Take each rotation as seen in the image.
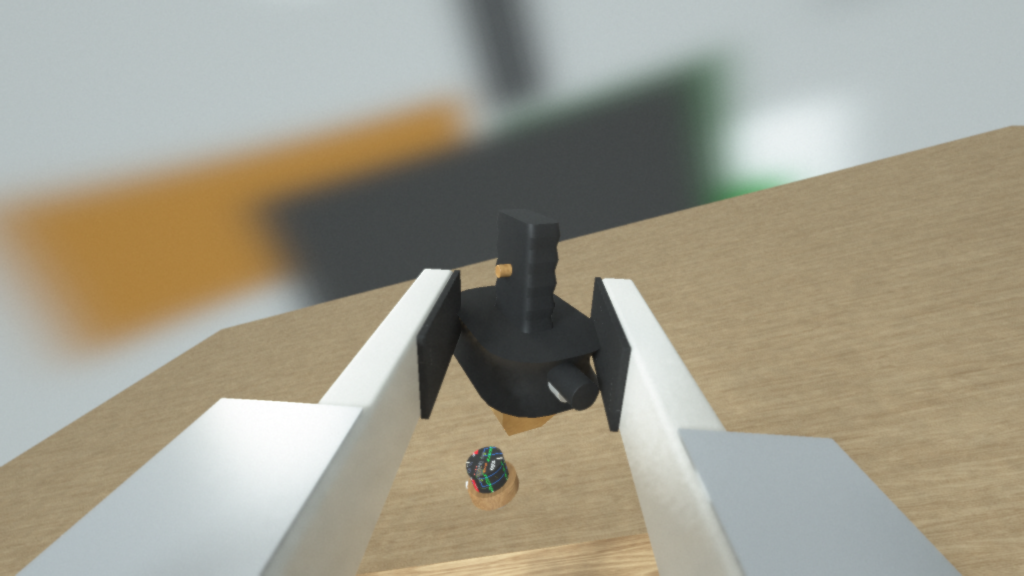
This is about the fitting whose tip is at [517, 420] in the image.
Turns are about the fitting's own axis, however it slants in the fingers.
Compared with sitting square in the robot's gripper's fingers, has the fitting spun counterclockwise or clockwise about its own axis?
Counterclockwise
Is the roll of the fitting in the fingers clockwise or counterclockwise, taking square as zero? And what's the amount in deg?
Counterclockwise, 28°
